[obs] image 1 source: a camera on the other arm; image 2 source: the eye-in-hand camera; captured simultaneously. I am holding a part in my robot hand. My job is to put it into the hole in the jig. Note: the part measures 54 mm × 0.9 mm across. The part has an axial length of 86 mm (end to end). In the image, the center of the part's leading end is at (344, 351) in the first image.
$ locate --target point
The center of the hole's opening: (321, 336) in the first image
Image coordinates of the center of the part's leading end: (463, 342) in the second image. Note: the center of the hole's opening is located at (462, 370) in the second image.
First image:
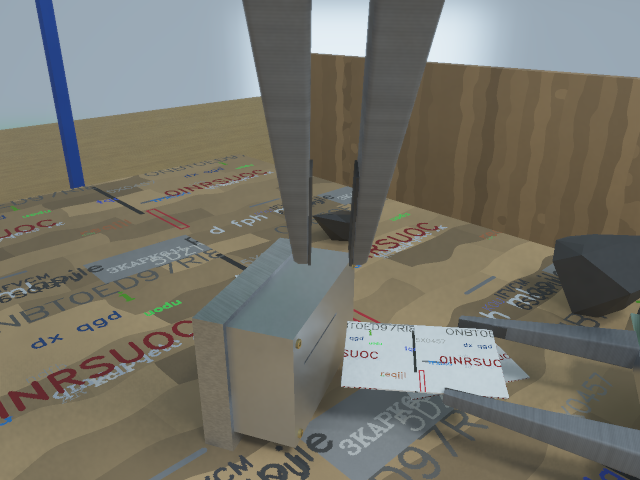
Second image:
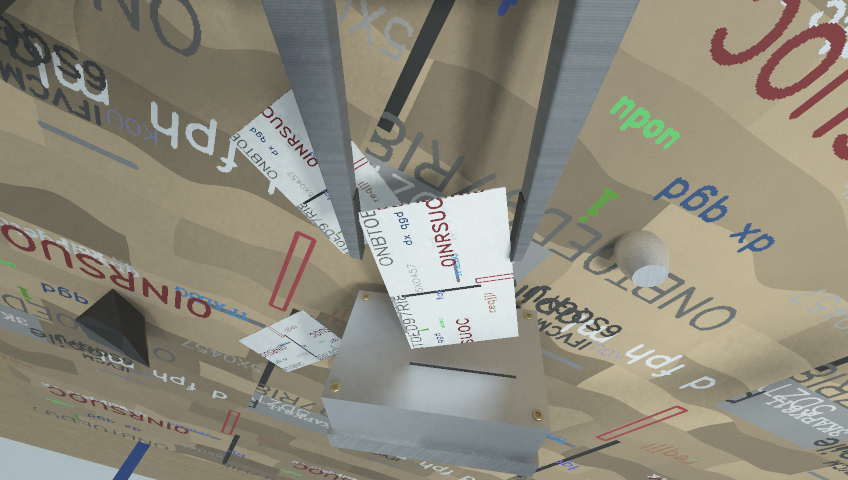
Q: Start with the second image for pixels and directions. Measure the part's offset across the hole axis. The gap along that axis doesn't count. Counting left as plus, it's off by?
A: 1.3 mm
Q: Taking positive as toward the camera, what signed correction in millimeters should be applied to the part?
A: +7.4 mm
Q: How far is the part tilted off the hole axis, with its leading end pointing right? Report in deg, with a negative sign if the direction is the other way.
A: 13.3
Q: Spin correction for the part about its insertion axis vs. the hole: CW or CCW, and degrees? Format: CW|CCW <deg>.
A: CW 7.2
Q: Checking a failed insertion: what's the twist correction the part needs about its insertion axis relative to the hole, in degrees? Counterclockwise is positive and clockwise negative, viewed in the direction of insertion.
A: -7.2°
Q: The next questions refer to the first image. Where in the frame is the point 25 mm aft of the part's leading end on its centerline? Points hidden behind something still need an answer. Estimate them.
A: (388, 354)
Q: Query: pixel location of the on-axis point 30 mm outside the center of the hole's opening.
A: (372, 346)
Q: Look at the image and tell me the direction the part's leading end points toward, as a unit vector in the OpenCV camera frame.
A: [-0.99, -0.04, 0.11]
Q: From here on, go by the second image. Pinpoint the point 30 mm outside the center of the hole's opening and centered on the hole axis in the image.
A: (467, 335)
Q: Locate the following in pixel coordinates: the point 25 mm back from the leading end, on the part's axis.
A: (455, 310)
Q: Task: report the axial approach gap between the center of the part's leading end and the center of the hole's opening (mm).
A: 13.6
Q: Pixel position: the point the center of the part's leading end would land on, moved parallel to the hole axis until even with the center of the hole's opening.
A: (461, 357)
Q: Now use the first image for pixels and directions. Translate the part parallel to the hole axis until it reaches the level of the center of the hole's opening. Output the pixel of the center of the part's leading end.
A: (321, 347)
